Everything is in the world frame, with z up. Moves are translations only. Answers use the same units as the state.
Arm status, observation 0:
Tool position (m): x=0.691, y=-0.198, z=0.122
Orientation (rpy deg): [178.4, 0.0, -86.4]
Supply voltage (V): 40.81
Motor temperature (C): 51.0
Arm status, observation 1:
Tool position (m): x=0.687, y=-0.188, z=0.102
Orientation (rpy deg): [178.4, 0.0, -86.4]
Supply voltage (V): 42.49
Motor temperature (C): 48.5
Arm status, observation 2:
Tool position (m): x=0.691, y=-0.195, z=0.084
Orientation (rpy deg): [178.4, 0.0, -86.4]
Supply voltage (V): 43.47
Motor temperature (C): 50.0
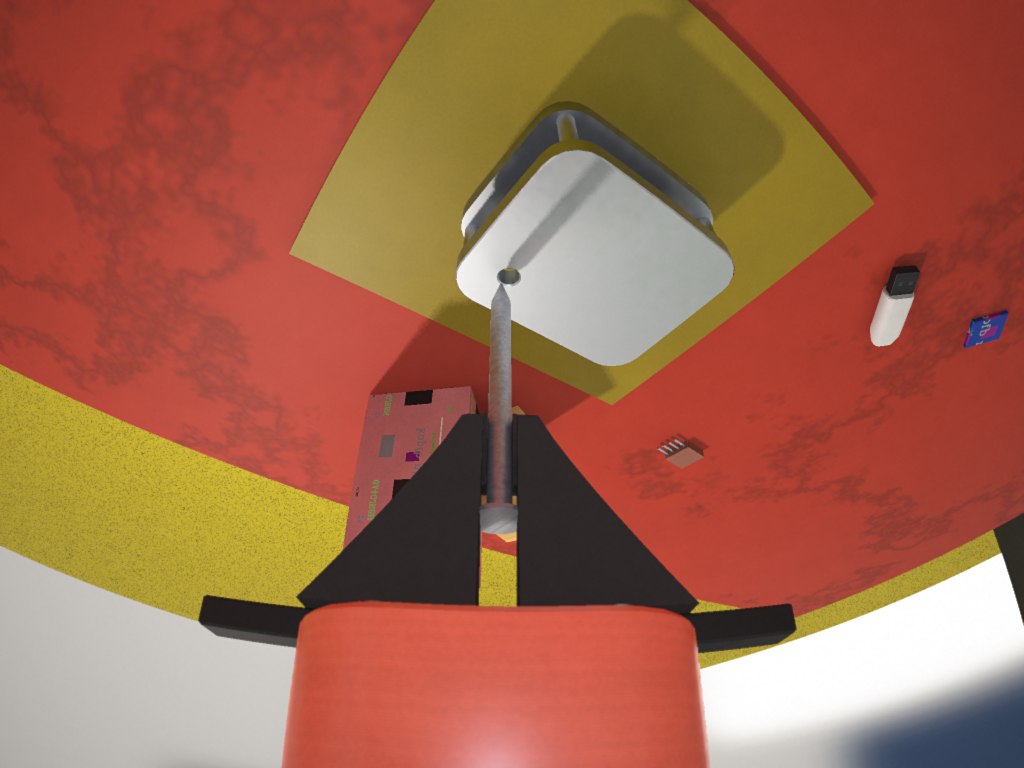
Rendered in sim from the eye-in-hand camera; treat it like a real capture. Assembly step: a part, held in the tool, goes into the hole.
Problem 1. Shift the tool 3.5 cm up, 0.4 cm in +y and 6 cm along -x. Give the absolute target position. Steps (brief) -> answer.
Now at x=0.691, y=-0.195, z=0.084
Move by x=-0.060, y=0.004, z=0.035
x: 0.691 - 0.060 = 0.631
y: -0.195 + 0.004 = -0.191
z: 0.084 + 0.035 = 0.119
=> x=0.631, y=-0.191, z=0.119
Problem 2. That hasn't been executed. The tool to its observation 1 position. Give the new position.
x=0.687, y=-0.188, z=0.102
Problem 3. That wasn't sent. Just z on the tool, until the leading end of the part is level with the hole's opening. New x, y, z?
x=0.691, y=-0.195, z=0.083
